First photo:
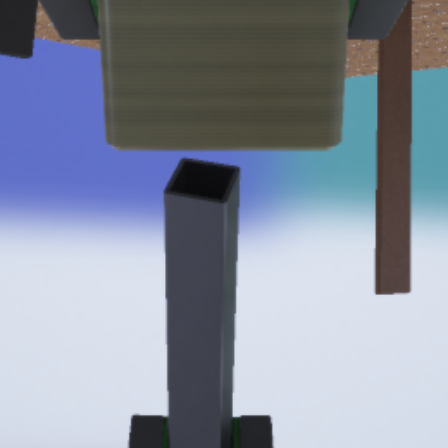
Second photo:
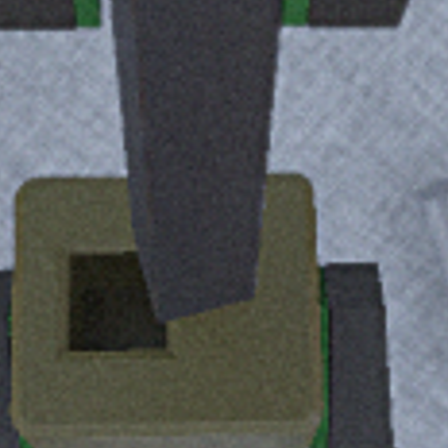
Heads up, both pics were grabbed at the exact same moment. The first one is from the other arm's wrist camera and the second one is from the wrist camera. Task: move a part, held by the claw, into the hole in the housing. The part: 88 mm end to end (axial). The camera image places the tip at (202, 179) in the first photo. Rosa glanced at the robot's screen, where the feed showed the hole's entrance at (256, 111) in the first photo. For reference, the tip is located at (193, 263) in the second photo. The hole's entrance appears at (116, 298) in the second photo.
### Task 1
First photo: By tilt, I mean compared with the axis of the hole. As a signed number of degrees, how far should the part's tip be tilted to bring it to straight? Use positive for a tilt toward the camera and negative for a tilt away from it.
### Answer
-7°
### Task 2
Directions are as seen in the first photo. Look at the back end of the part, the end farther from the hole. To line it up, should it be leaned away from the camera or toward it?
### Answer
Toward it
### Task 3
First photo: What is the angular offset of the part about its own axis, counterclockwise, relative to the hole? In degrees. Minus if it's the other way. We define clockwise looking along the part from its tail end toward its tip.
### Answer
14
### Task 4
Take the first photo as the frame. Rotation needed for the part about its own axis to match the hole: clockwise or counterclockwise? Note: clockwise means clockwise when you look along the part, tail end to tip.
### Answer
Clockwise
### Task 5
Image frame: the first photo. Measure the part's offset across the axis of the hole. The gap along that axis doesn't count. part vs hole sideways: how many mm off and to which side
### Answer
8.2 mm, left
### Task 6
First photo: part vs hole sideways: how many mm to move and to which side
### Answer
8.2 mm, right
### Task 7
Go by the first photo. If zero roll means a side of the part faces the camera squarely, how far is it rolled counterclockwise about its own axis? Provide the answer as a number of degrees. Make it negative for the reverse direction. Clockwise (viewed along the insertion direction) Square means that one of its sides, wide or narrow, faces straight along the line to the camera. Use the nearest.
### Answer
16
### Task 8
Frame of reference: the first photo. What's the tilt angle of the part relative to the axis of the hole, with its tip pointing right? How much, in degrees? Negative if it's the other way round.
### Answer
1
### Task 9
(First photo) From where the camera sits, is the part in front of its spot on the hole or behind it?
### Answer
behind
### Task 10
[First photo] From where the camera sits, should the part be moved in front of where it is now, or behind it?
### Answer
in front
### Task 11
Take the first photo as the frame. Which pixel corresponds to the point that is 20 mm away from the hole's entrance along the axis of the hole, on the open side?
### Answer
(255, 227)
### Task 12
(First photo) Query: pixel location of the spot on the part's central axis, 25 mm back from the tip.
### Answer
(202, 300)
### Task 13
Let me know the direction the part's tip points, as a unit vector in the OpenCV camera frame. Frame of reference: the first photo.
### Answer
[0.02, -0.90, -0.43]
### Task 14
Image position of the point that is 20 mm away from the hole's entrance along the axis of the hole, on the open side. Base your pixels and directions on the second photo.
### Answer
(104, 258)
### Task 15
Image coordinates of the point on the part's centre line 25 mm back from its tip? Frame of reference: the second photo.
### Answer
(192, 168)
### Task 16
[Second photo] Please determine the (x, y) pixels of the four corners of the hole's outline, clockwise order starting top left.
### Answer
(67, 250), (166, 248), (167, 348), (66, 349)
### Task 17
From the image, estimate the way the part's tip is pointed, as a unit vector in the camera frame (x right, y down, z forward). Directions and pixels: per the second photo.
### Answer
[0.01, 0.42, 0.91]
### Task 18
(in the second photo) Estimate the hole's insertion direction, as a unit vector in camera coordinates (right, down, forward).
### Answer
[0.03, 0.31, 0.95]
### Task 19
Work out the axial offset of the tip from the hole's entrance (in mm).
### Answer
12.1 mm
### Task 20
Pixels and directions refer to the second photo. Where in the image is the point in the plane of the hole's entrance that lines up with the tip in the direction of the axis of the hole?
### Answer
(195, 287)
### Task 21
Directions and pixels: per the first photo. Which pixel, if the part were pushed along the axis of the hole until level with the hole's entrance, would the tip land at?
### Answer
(202, 109)
